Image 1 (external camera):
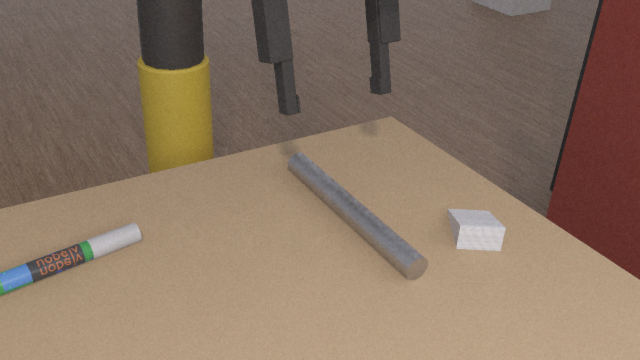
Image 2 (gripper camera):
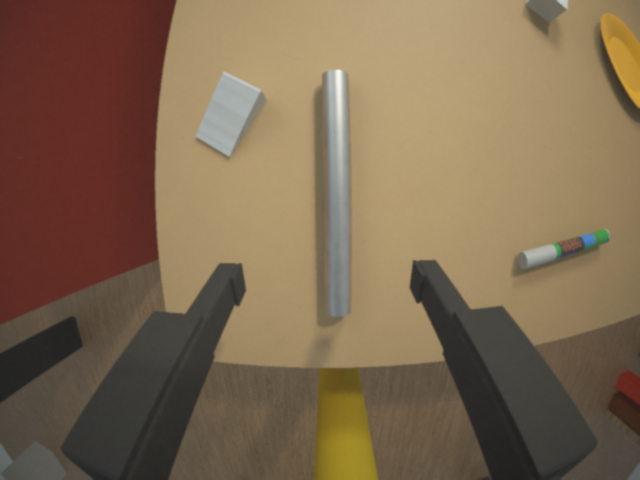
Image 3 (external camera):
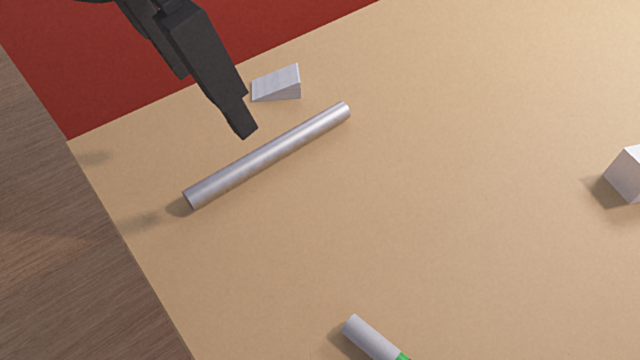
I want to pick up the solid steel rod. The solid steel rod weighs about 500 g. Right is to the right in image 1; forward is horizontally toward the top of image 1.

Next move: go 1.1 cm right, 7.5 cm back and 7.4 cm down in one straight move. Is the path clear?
Yes.
